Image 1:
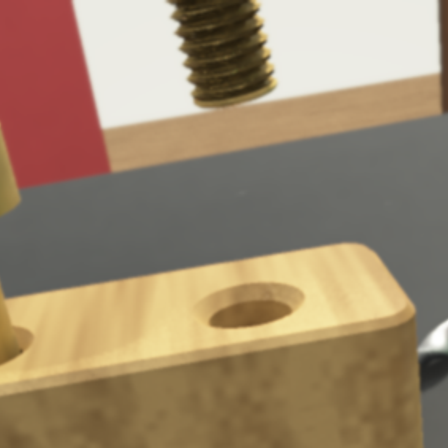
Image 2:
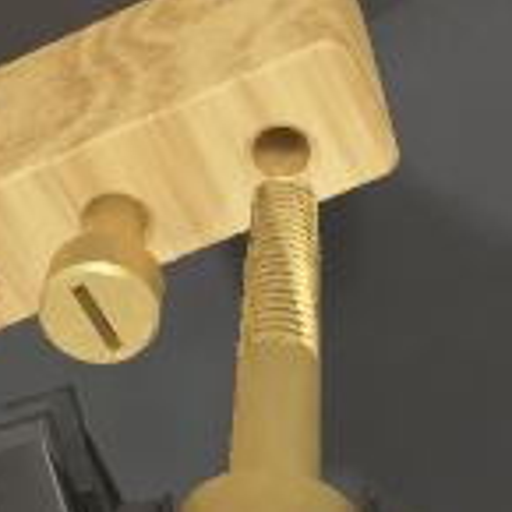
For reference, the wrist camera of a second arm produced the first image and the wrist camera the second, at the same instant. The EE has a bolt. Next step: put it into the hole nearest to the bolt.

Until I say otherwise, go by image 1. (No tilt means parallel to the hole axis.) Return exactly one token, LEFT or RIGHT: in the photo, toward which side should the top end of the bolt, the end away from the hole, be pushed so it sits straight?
RIGHT

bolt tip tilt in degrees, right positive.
5

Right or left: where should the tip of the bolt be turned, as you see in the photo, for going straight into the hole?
left

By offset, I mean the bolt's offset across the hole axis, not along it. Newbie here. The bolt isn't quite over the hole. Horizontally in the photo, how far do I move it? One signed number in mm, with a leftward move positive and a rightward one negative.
+2.7 mm

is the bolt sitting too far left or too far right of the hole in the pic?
too far right

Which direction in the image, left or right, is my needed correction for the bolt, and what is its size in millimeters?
Left, 2.7 mm

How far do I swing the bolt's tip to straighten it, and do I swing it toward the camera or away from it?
4°, toward the camera

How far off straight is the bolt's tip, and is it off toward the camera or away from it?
4°, away from the camera

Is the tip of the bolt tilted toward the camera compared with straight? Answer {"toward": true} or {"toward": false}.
{"toward": false}

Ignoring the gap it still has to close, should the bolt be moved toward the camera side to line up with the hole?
Yes

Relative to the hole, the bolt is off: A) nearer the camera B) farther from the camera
B
